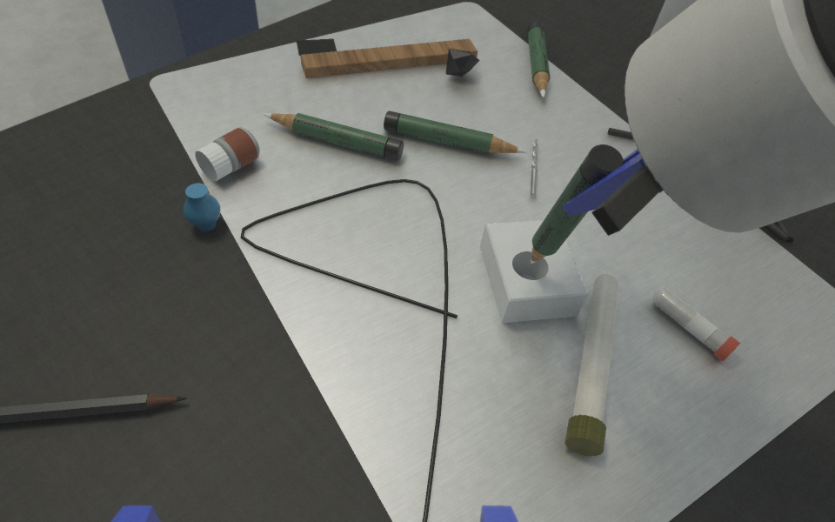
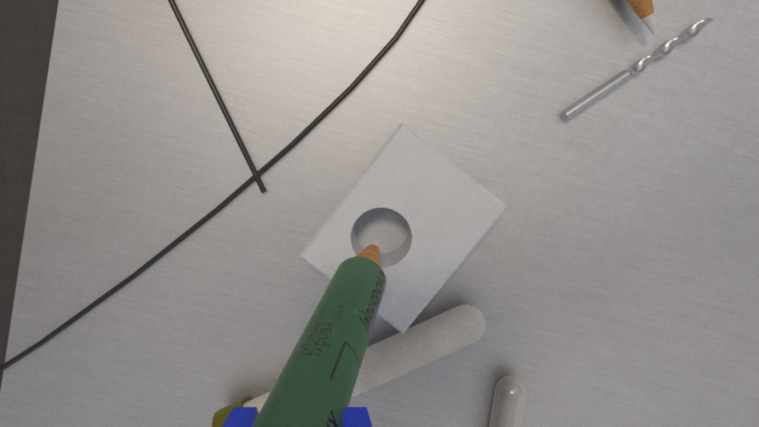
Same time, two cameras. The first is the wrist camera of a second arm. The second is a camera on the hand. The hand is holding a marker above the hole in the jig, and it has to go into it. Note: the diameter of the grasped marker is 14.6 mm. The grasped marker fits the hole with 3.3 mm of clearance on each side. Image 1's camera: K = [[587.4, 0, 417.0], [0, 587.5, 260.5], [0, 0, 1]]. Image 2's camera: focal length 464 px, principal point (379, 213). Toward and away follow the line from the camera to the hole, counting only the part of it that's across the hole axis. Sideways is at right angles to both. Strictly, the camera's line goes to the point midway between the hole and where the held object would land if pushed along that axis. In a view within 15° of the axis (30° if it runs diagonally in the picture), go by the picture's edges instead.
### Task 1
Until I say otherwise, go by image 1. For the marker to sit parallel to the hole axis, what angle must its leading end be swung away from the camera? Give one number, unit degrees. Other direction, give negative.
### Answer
-14
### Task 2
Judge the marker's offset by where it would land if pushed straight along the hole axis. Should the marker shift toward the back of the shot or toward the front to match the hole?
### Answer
Toward the back
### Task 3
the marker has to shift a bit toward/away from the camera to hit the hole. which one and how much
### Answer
away, 1.7 mm
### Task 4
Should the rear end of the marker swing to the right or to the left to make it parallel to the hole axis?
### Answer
left
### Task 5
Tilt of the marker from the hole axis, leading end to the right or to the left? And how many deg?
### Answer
left, 8 degrees
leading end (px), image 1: (531, 262)
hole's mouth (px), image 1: (530, 265)
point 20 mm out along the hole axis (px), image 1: (538, 242)
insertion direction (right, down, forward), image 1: [-0.08, 0.63, 0.77]
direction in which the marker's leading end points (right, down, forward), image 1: [-0.11, 0.40, 0.91]
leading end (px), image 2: (376, 242)
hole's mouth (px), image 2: (381, 237)
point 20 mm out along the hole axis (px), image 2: (381, 251)
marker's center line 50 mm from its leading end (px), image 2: (339, 329)
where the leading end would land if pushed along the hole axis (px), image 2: (376, 239)
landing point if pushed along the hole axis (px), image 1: (529, 267)
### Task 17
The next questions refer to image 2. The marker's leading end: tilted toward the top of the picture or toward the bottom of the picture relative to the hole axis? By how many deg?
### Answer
up, 12 degrees
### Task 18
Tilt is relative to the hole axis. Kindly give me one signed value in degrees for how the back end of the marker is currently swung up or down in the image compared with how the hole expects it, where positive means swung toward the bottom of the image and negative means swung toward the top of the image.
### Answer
+12°
